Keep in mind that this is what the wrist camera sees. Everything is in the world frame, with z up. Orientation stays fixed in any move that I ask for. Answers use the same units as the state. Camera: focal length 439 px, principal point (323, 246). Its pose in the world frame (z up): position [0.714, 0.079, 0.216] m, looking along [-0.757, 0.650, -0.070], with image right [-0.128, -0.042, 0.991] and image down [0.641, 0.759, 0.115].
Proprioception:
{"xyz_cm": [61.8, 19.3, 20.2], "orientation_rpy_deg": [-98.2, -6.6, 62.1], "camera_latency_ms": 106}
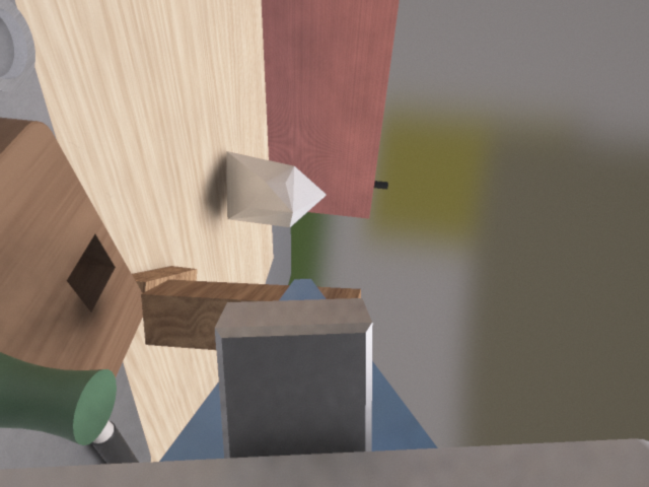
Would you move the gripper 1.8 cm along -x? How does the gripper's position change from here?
[-1.8, 0.0, 0.0]

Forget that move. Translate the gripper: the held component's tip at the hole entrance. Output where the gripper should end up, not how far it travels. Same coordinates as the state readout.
[61.1, 18.6, 17.7]
